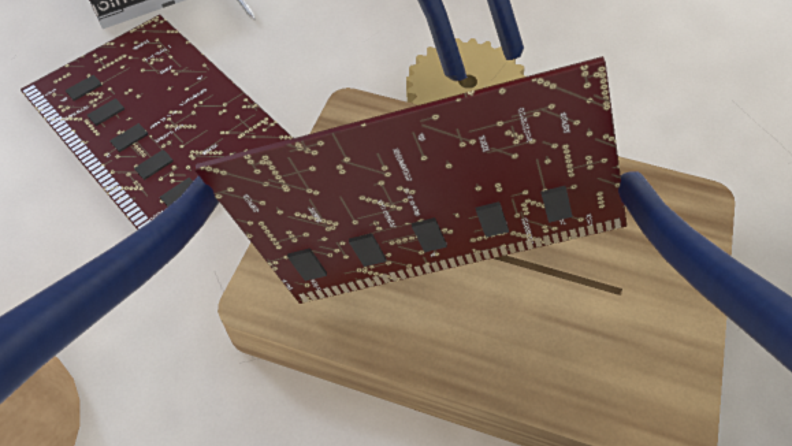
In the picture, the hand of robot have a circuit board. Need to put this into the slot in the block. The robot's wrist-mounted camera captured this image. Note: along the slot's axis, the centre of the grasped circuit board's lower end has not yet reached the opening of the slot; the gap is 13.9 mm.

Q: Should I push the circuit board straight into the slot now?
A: Not yet. Tilt the circuit board's back end 16.5° right and 2.6° towards the camera, pivoting on its bottom. Roll it 24.1° clockwise, as seen from its back end. Move the circuit board 2.0 mm right and 12.3 mm away from the camera. Then guide it straight in.

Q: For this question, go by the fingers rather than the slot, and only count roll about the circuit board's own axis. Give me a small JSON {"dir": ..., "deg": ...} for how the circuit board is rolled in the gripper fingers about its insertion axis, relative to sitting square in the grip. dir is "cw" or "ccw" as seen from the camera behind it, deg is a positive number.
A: {"dir": "ccw", "deg": 6.1}

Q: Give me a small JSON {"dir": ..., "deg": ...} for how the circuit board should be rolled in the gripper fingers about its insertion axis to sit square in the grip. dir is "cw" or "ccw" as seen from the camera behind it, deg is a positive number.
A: {"dir": "cw", "deg": 6.1}

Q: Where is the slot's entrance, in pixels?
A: (468, 247)

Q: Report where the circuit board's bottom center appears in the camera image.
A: (458, 263)

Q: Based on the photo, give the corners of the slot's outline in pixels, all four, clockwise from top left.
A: (332, 205), (617, 287), (615, 294), (329, 211)

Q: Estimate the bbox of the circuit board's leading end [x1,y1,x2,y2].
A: [306, 223, 619, 302]

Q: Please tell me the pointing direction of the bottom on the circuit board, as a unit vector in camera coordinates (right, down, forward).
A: [0.26, 0.66, 0.70]

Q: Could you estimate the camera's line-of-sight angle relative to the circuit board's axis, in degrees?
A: 34.8°

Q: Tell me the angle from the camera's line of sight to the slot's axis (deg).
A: 29.6°

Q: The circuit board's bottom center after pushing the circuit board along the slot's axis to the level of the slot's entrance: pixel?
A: (456, 291)

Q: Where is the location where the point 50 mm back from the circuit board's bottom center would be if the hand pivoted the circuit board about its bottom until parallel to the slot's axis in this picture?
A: (471, 129)
